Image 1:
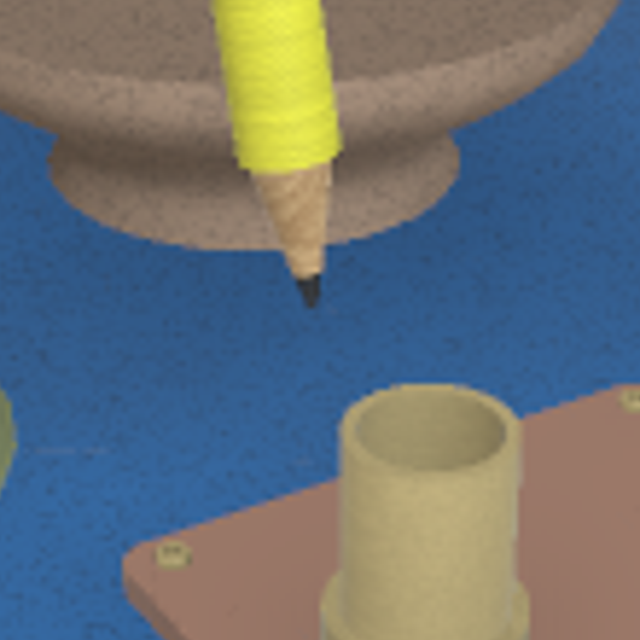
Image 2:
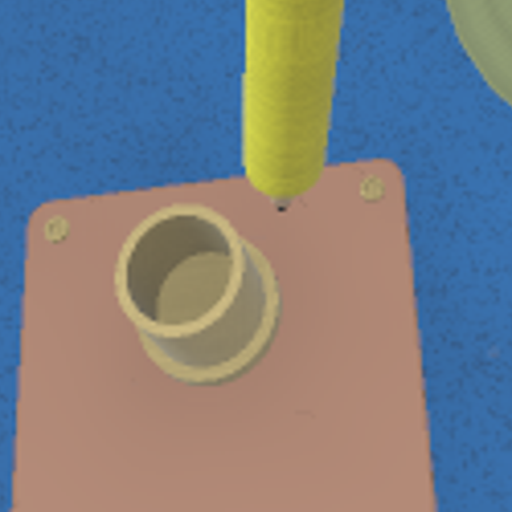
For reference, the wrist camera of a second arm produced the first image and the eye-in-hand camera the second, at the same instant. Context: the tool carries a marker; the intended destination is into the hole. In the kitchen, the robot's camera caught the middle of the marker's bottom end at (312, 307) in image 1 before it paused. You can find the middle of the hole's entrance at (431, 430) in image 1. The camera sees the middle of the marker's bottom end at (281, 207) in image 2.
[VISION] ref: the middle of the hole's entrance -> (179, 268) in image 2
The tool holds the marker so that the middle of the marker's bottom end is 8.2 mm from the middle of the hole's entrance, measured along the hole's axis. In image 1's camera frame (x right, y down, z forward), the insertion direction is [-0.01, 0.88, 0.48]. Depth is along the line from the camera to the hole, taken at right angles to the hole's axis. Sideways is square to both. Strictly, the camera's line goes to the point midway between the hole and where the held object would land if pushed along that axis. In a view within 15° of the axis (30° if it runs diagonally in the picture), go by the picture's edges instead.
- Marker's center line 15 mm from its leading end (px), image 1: (293, 179)
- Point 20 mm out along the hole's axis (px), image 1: (436, 264)
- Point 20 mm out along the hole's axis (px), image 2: (150, 232)
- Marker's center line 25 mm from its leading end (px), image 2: (285, 138)
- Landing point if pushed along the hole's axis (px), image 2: (288, 222)
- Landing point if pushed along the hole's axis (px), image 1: (312, 372)
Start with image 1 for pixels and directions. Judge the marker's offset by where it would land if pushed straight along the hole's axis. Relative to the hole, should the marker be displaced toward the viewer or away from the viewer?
Toward the viewer
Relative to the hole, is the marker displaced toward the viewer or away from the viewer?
Away from the viewer
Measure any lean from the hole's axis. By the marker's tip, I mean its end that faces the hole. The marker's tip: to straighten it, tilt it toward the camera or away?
Away, by 6°.
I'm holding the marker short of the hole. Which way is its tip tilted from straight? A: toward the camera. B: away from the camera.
A
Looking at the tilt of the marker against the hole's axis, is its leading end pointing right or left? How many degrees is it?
8° right
